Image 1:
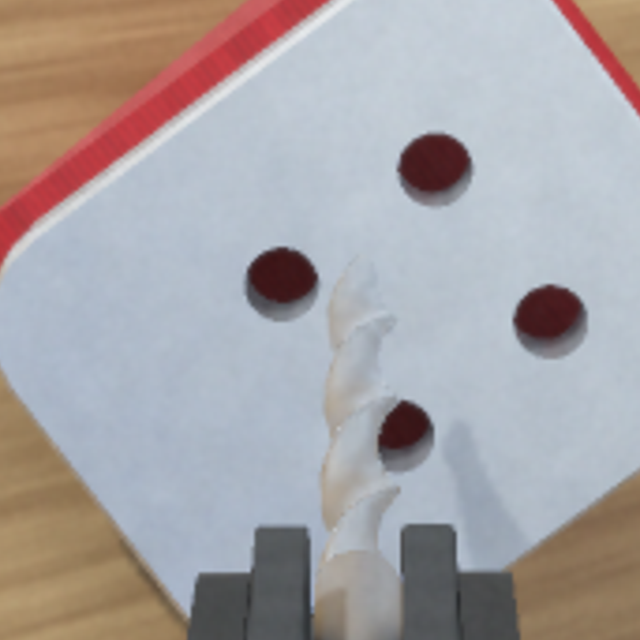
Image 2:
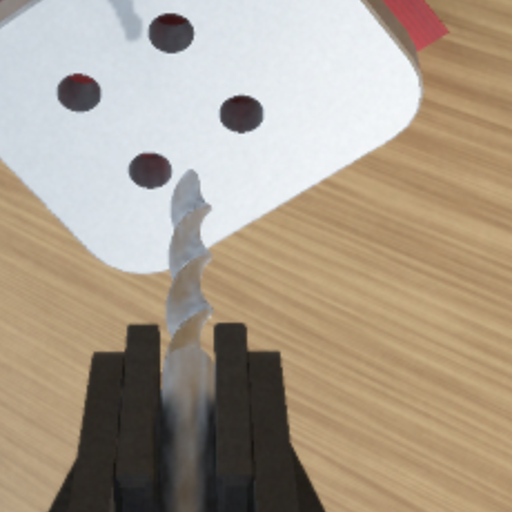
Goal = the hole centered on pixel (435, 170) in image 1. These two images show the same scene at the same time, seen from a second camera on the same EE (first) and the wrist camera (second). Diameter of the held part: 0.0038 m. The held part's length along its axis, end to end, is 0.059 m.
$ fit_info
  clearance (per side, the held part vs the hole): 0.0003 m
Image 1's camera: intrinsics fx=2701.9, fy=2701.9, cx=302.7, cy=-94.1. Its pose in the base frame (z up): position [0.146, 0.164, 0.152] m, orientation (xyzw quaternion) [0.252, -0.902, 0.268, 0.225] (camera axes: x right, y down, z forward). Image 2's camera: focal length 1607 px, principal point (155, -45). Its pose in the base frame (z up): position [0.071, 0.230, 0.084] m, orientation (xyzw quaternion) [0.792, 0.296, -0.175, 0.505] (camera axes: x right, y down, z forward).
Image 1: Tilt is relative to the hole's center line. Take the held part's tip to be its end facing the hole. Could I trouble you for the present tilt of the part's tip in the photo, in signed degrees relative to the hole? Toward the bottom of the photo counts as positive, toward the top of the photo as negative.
-11.8°

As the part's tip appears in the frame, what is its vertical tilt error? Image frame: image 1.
Tip tilted up

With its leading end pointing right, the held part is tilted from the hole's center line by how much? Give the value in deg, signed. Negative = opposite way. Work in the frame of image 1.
0.9

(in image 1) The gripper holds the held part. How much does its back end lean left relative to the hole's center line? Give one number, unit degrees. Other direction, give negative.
0.9

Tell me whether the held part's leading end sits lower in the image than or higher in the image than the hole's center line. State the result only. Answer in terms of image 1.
lower

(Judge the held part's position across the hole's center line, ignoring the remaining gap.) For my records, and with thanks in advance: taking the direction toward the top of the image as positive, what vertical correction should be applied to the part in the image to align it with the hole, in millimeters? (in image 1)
+4.9 mm

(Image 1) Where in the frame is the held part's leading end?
(362, 285)

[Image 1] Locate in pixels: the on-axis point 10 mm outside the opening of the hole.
(442, 199)

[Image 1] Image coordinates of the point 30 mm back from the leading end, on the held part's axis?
(359, 556)

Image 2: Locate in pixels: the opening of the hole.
(150, 170)

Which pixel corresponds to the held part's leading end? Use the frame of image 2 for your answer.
(191, 187)

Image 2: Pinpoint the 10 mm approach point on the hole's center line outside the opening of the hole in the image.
(145, 232)

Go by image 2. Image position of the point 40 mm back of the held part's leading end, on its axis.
(188, 423)

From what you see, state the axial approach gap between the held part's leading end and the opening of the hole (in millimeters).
9.6 mm

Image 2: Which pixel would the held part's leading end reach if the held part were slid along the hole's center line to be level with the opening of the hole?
(193, 130)

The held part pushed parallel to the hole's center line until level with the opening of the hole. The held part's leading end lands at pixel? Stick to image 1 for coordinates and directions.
(361, 252)

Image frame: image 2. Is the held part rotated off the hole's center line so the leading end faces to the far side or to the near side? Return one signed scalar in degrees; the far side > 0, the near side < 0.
11.9

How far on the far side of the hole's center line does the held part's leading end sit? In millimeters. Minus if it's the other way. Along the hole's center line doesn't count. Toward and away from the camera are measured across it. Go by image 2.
-5.1

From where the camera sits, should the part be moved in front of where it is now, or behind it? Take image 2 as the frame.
behind
